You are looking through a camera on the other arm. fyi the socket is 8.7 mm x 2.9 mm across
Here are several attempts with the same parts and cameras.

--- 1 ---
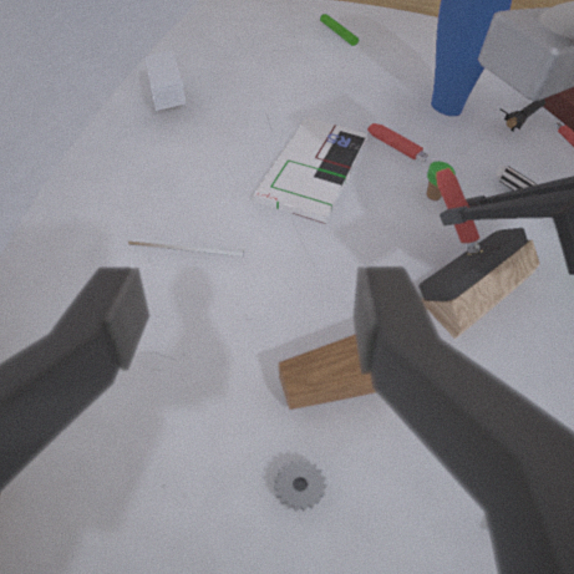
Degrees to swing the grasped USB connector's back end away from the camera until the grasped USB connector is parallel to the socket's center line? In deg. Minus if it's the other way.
0

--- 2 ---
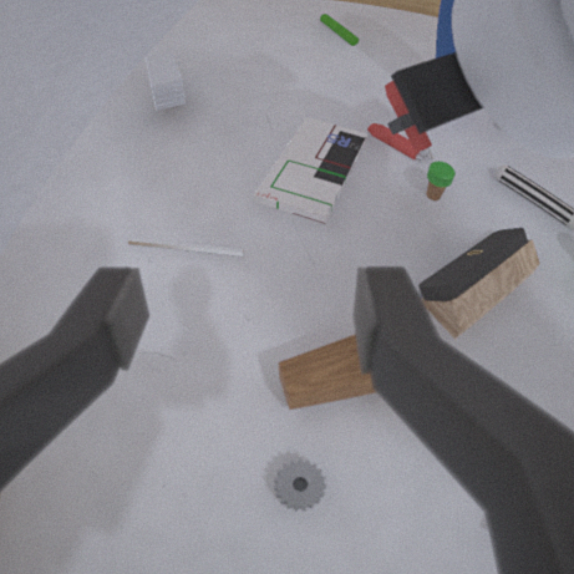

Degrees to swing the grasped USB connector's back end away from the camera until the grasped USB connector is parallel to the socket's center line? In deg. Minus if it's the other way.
+1

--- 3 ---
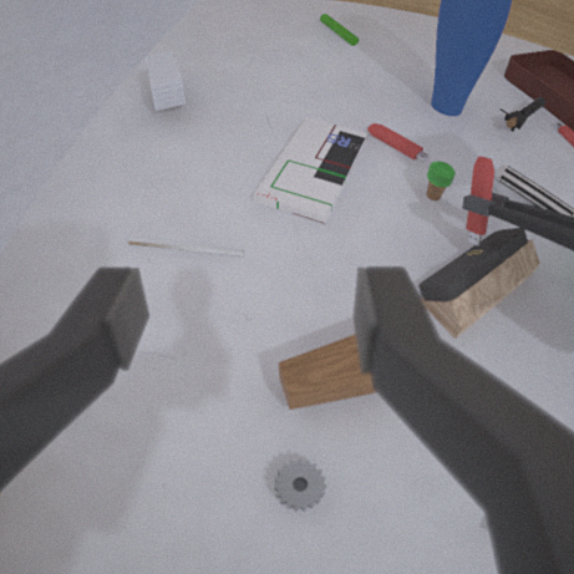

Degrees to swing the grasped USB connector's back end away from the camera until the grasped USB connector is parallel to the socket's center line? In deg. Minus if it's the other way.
+8
